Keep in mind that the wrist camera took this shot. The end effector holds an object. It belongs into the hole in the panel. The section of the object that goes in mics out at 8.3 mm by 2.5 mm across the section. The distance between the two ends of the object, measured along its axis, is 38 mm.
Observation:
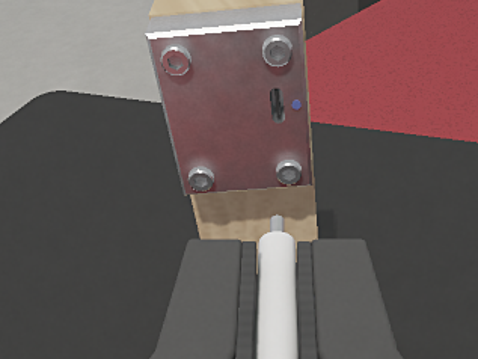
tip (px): (277, 232)

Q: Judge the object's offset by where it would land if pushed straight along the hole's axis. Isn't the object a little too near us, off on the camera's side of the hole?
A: No

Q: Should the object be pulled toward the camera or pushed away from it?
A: pulled
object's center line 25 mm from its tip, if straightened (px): (276, 339)

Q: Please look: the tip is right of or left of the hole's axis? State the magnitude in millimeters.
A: 0 mm
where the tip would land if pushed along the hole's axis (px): (277, 119)
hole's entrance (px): (277, 105)

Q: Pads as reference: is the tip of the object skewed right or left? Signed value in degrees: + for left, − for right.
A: 0
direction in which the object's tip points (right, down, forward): [0.01, -0.68, 0.74]

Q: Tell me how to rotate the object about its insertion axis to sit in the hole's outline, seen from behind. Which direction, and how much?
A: Counterclockwise, 5 degrees

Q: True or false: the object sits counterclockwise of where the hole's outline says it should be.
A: False.
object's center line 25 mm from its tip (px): (276, 338)
